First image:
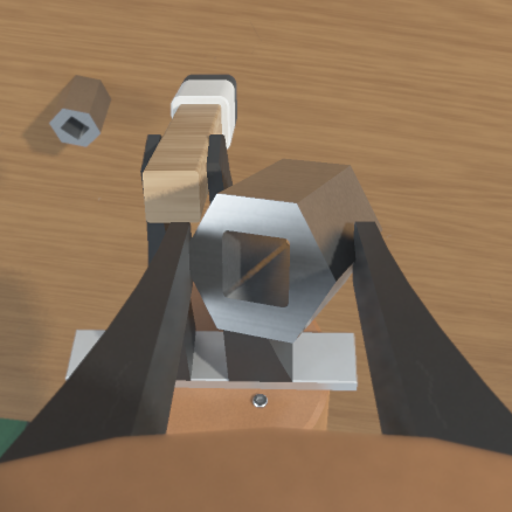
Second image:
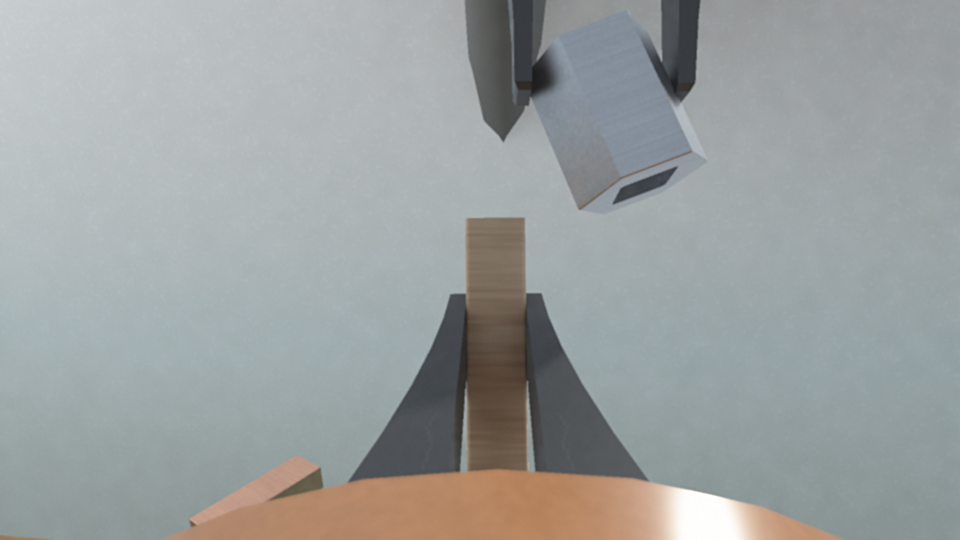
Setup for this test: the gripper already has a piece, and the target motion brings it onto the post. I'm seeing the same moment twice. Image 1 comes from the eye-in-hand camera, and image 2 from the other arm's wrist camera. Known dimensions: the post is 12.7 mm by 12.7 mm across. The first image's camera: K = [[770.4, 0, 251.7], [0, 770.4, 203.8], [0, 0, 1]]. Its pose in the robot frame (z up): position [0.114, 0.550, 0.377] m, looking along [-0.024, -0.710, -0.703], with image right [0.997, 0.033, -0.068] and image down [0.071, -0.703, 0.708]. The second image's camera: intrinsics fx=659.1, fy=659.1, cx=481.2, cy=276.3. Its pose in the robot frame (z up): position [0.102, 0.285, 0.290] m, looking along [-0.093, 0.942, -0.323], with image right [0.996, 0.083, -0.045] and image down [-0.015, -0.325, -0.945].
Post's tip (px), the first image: [171, 197]
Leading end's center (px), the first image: [314, 220]
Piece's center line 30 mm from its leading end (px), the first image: [262, 263]
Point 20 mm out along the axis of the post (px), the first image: [157, 232]
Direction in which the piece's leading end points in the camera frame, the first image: [0.39, -0.25, 0.89]
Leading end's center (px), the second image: [643, 186]
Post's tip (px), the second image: [495, 222]
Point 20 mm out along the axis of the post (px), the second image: [494, 133]
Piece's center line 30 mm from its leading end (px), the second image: [590, 67]
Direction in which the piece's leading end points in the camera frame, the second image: [0.35, 0.92, -0.19]
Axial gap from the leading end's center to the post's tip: 7.1 mm
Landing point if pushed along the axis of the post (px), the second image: [644, 218]
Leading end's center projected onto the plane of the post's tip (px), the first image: [313, 207]
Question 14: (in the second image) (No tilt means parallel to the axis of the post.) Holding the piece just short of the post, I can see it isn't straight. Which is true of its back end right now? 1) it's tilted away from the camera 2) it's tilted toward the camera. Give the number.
1
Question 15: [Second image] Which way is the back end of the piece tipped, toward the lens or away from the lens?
Away from the lens
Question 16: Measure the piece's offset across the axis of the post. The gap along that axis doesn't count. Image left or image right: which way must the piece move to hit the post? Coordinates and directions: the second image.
Image left
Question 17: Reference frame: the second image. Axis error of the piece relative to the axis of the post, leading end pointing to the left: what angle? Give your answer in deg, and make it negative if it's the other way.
-21
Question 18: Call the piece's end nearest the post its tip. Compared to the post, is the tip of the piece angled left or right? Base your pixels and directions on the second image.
Right.
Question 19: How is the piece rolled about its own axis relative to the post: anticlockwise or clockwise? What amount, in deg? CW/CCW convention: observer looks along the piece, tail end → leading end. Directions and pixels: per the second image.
0°
